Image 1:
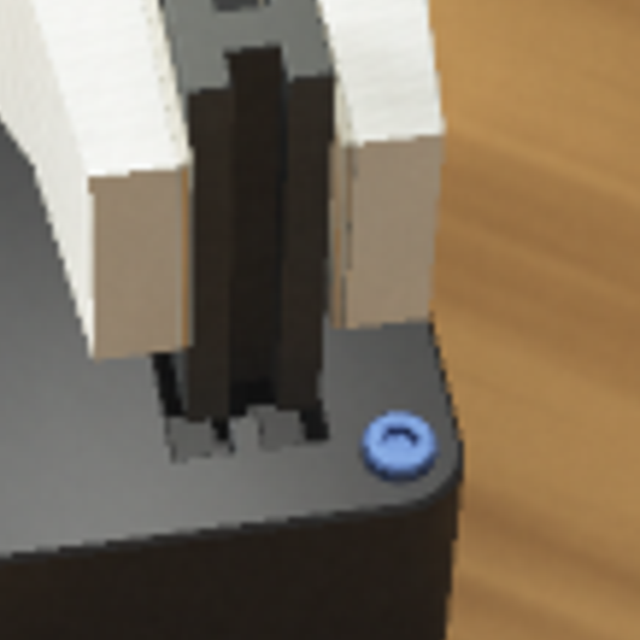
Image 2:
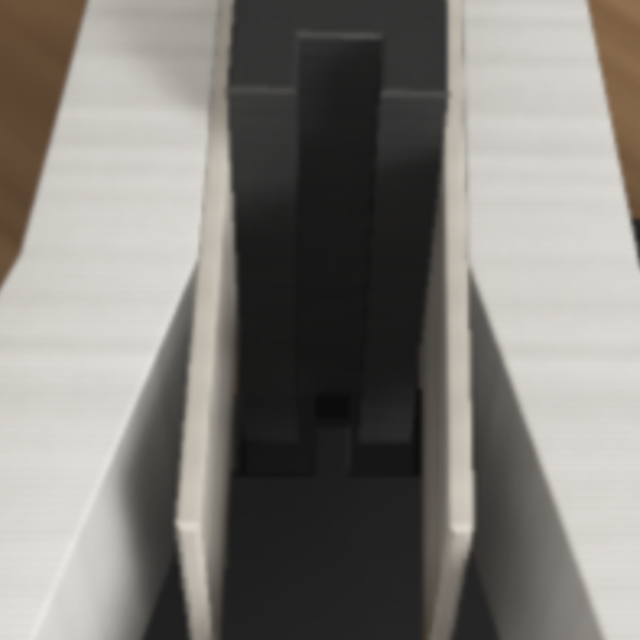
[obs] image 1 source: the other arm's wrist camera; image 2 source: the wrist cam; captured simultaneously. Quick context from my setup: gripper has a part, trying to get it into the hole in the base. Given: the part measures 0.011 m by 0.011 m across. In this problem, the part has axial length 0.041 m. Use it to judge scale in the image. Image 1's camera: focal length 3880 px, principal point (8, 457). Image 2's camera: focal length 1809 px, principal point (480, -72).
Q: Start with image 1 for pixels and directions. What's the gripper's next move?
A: It's lined up and straight, so guide it straight in.
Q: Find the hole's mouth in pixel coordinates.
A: (238, 387)
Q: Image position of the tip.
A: (241, 363)
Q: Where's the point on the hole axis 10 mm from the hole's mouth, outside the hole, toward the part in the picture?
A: (239, 312)
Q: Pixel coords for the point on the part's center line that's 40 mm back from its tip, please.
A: (249, 34)
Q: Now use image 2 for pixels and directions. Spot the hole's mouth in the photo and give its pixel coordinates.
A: (333, 385)
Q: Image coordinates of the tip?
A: (330, 366)
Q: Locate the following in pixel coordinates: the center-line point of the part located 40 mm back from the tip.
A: (340, 12)
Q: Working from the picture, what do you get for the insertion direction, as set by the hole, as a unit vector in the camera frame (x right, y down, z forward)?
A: [-0.08, 0.64, 0.77]
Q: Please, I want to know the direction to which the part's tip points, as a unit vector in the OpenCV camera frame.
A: [-0.08, 0.64, 0.76]
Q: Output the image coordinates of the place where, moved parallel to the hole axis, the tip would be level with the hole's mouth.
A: (329, 387)
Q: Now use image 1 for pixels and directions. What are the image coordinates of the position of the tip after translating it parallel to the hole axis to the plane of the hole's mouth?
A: (241, 385)
